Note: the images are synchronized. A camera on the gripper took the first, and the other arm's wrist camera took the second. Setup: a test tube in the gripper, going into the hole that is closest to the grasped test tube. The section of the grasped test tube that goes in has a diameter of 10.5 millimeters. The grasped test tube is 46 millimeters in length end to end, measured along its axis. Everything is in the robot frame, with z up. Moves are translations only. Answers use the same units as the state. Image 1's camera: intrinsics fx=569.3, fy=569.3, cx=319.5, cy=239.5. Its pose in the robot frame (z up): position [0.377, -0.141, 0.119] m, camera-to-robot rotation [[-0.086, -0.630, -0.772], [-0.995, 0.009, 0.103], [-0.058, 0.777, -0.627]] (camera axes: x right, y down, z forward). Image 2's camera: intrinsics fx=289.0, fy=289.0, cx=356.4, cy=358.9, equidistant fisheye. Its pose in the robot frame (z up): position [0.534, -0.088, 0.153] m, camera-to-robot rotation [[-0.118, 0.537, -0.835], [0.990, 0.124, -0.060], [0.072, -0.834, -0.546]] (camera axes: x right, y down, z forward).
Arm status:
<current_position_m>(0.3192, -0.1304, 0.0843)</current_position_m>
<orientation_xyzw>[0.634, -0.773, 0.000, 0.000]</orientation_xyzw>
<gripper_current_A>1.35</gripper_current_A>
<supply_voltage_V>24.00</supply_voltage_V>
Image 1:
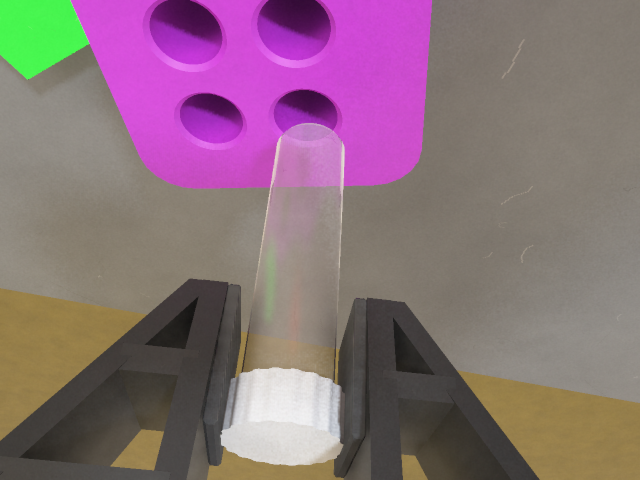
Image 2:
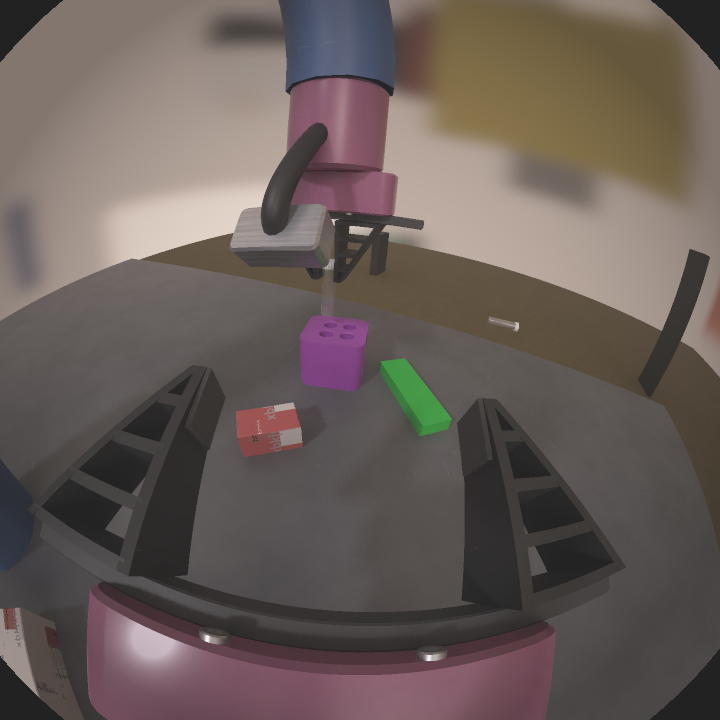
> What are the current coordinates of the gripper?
(0.3192, -0.1304, 0.0843)
